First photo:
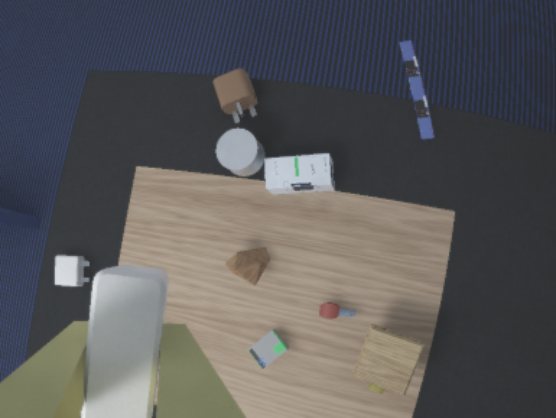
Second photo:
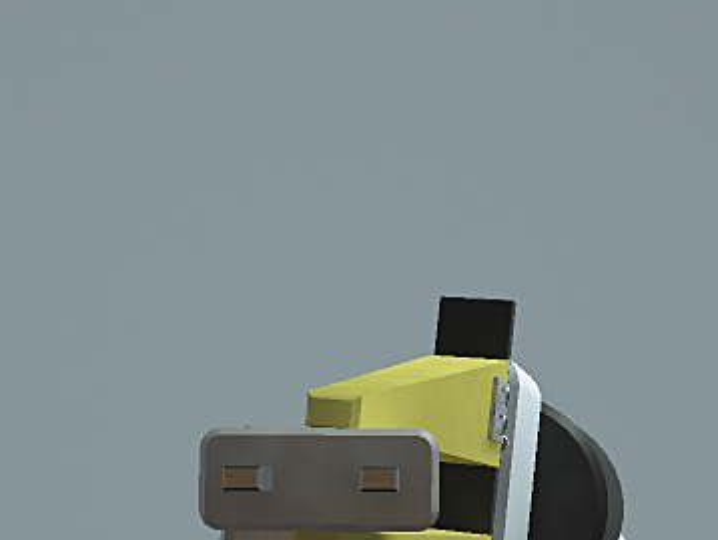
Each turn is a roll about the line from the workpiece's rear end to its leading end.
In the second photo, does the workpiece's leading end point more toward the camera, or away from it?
toward

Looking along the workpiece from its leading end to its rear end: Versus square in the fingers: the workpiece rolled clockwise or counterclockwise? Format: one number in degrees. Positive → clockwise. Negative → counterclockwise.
-6
